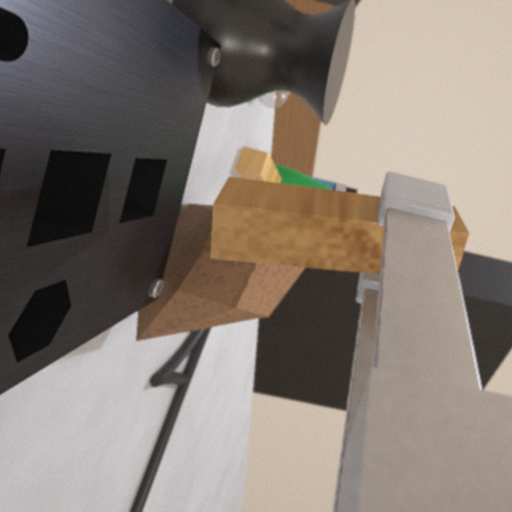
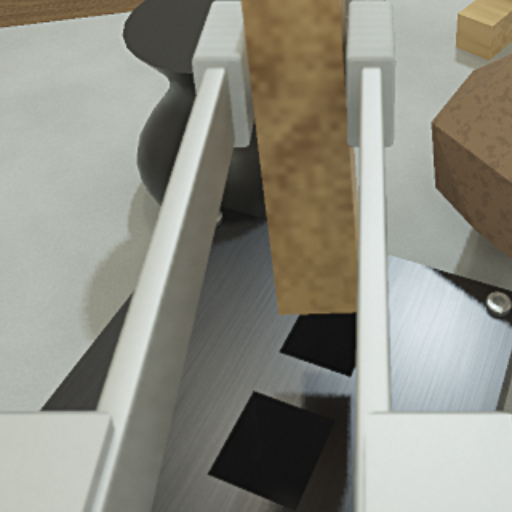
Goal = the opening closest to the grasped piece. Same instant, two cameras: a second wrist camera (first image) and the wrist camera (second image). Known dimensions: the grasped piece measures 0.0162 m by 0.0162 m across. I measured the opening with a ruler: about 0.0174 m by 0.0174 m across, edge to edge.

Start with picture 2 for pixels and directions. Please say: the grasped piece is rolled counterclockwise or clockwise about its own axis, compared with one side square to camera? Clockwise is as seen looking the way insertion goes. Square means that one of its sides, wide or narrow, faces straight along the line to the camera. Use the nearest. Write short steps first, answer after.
Across its tip, its midline runs from (282, 286) to (361, 283)
Square to the camera, that would run from (282, 290) to (361, 280)
So it's rolled about 7° clockwise
Final answer: Clockwise
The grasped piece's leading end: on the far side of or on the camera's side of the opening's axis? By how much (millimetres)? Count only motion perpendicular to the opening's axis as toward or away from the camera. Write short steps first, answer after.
Picture 2: tip at (322, 285), opening at (330, 332)
Picture 1: tip at (219, 215), opening at (145, 189)
Let g be the gap along the axis, d the offset away from picture 2's camera, and s the offset to the right in picture 2
s ≈ -1.2 mm
In picture 2 it looks 9.3 mm out along the axis: 0.6 g + 0.8 d = 9.3
In picture 1 it looks 18.6 mm out along the axis: 0.9 g + 0.35 d + 0.25 s = 18.6
Solving: g = 23.3 mm, d = -5.8 mm
Final answer: Camera's side, 5.8 mm
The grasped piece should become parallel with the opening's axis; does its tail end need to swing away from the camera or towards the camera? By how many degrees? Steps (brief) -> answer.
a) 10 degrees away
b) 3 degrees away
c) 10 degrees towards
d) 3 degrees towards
If it were straight, the grasped piece would be seen about 40° from end-on
It's seen about 50° from end-on
Its tail end leans 50 - 40 = 10° away from the camera, so its tip points towards the camera
Final answer: c
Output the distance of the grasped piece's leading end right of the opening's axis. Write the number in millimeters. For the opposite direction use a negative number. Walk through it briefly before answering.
Tip at (322, 285), opening at (330, 332)
Gap along the axis ≈ 23.1 mm
Pushed straight in, it lands at (326, 355)
Its miss has a component of 5.2 px left
Scale that way ≈ 4.45 px/mm
Offset = 5.2 / 4.45 = 1.2 mm
Final answer: -1.2
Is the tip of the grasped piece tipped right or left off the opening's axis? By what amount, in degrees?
Right, 2 degrees
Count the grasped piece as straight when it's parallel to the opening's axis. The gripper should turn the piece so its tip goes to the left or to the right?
So the tip goes to the left.
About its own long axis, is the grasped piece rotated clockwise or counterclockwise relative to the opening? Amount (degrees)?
Counterclockwise, 21 degrees
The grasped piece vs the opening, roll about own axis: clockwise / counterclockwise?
Counterclockwise
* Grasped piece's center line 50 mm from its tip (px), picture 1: (400, 236)
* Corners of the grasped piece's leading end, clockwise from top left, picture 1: (228, 176), (225, 226), (210, 258), (213, 203)
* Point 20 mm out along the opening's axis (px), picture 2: (326, 273)
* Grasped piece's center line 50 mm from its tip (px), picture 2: (301, 66)
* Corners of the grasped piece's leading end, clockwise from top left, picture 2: (286, 261), (361, 258), (360, 312), (278, 315)
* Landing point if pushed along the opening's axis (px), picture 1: (132, 195)
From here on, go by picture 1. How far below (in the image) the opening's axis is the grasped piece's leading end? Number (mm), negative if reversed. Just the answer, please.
2.5
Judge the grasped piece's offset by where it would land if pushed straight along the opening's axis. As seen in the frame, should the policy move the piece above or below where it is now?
Above
